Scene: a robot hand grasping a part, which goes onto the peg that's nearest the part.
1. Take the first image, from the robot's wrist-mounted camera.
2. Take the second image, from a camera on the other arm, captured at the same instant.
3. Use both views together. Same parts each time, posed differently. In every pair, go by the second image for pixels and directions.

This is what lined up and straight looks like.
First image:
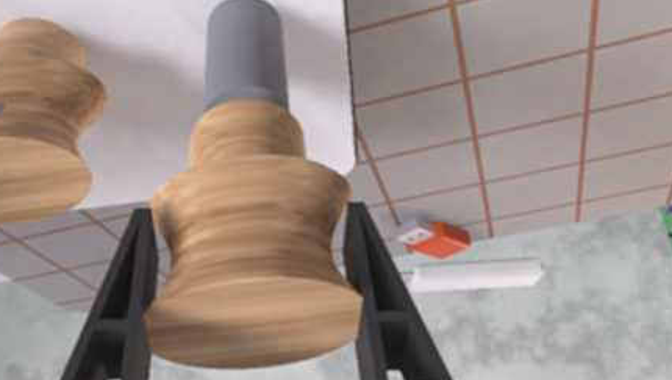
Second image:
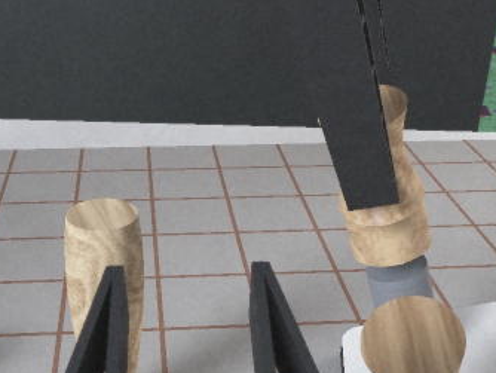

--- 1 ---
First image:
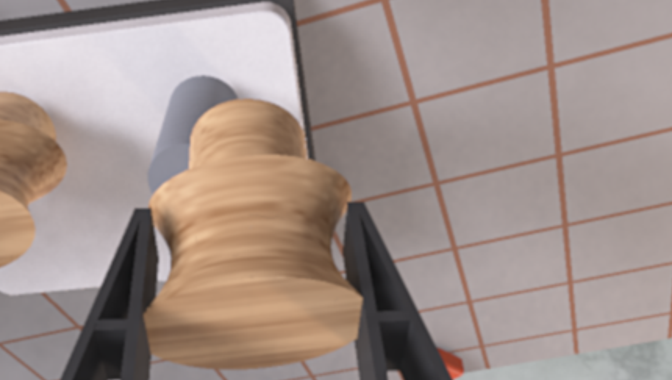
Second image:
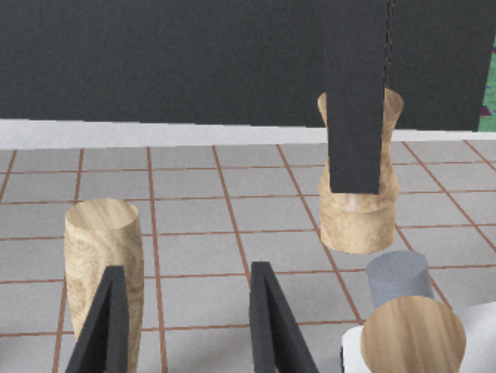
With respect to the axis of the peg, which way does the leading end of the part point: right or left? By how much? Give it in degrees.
13° left

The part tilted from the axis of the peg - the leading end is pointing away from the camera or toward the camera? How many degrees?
1° toward

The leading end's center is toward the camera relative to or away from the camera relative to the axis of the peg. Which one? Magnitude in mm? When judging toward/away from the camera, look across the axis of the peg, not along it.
13.5 mm away
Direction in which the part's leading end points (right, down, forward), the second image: [0.07, 0.90, 0.43]

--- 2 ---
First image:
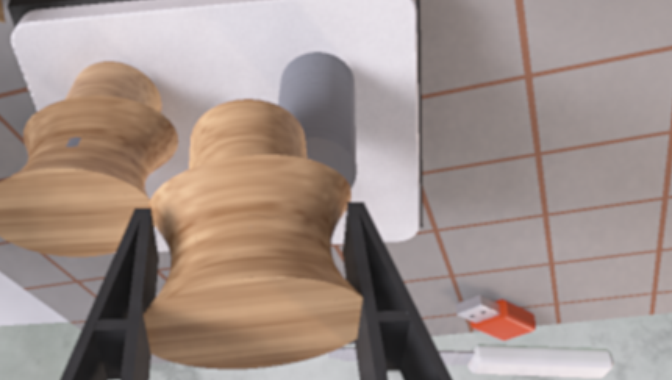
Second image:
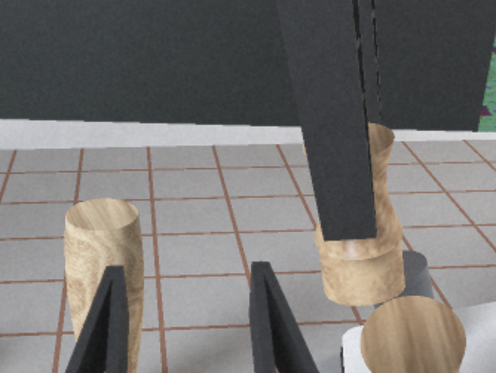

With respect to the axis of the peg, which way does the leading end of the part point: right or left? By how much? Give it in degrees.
6° left

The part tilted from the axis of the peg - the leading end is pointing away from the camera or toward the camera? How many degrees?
6° toward

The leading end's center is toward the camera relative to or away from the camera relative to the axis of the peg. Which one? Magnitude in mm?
11.0 mm toward
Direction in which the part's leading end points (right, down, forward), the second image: [0.17, 0.92, 0.35]

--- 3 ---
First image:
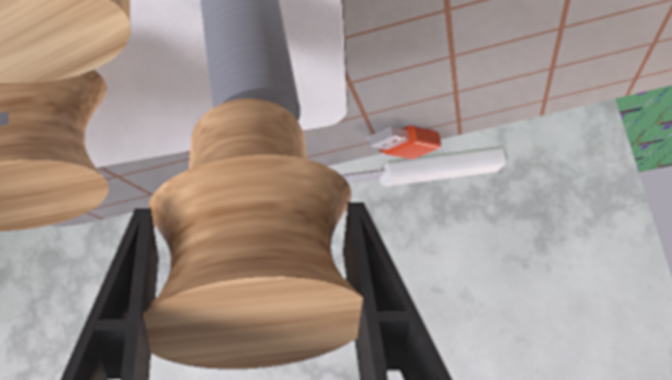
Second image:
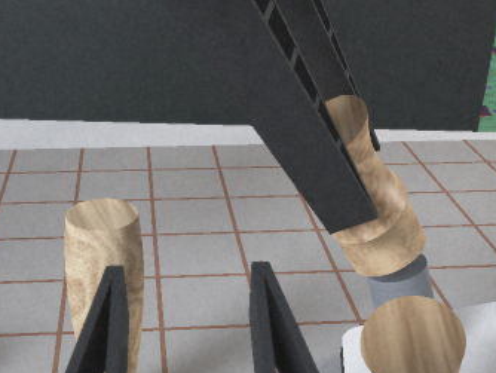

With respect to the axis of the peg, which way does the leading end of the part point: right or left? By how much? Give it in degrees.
12° right

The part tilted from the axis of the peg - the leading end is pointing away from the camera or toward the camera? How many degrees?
4° away

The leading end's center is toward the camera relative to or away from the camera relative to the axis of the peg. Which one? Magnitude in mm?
2.6 mm toward
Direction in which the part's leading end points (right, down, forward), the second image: [0.49, 0.76, 0.42]

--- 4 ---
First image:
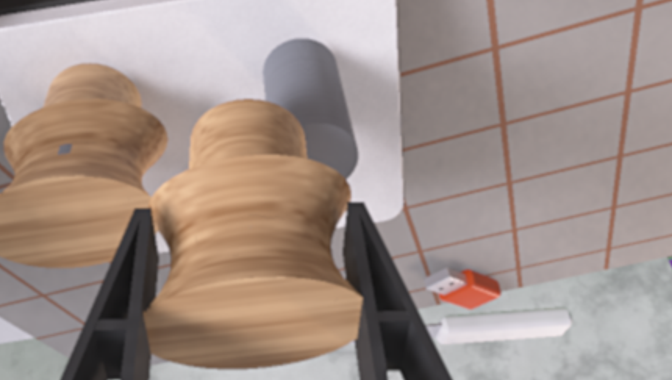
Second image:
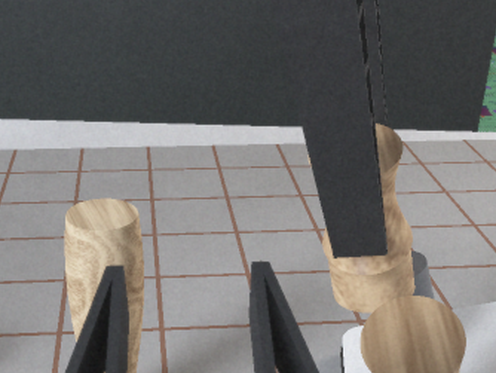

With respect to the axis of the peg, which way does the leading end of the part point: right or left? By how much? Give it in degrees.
5° left

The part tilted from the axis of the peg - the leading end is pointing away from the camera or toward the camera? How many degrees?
2° away

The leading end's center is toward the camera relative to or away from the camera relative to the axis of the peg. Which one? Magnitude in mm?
11.9 mm toward
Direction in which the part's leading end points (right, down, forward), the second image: [0.22, 0.86, 0.46]
